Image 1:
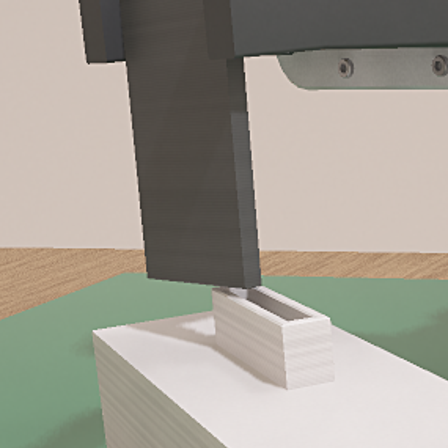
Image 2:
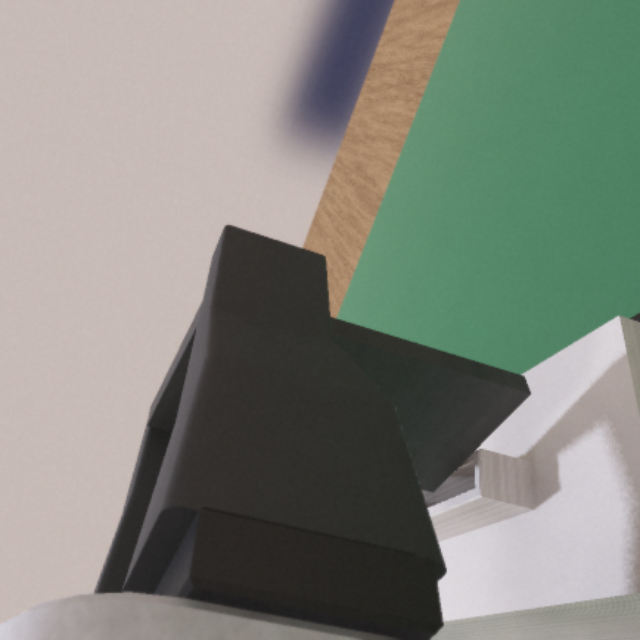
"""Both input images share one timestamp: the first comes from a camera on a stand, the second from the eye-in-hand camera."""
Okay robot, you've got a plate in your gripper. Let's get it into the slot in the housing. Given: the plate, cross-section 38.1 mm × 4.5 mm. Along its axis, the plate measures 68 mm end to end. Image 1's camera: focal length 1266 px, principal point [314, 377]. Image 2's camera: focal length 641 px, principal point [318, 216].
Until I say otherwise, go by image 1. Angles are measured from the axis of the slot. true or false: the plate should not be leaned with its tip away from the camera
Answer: false

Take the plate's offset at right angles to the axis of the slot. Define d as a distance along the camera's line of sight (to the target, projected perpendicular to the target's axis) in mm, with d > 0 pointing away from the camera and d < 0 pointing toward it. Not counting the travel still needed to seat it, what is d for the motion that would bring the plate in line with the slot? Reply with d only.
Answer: -20

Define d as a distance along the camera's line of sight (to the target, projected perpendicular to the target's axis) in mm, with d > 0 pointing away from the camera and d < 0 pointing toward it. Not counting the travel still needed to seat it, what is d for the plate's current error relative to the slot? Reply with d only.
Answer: 20

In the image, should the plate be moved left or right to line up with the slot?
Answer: Right

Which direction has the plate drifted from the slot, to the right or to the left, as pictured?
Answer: It has drifted to the left.
